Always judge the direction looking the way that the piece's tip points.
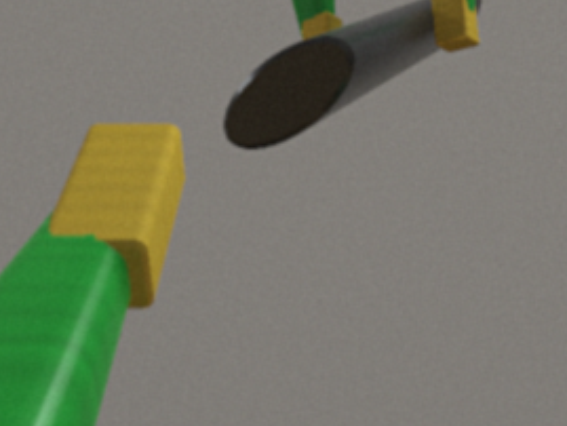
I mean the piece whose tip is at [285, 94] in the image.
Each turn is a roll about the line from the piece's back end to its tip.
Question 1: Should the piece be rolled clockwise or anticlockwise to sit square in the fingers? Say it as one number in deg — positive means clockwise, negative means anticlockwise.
-20
